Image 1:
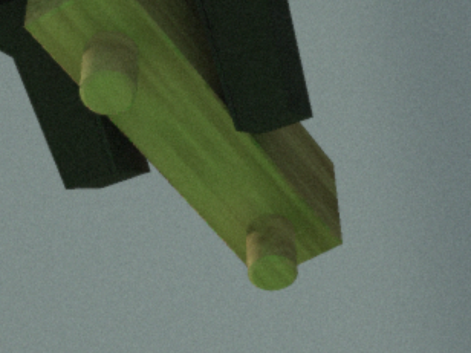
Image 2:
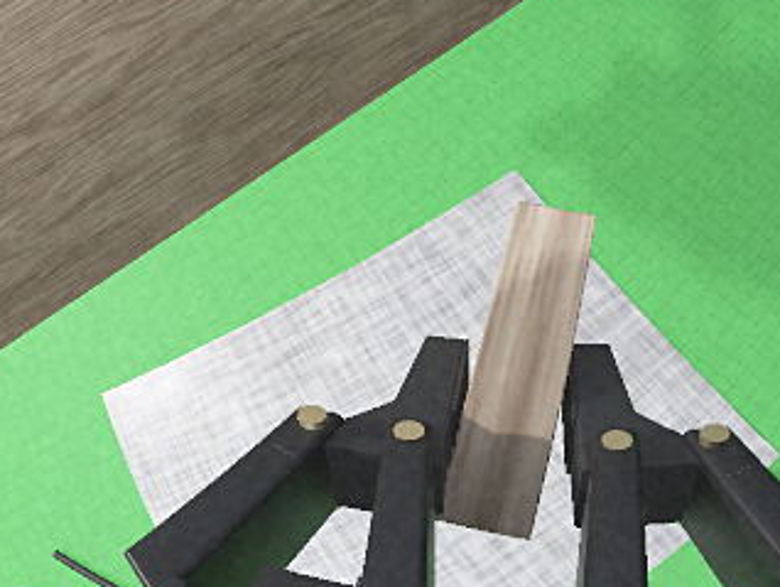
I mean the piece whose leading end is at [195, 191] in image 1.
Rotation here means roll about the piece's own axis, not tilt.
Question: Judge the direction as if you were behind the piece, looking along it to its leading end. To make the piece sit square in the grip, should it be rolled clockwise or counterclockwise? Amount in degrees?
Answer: Counterclockwise, 10°

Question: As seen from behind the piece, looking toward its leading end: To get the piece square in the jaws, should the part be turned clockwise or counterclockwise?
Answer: Counterclockwise

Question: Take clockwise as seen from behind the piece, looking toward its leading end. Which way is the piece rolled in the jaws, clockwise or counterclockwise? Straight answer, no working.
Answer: Clockwise

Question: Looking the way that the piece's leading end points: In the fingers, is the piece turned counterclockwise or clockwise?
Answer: Clockwise
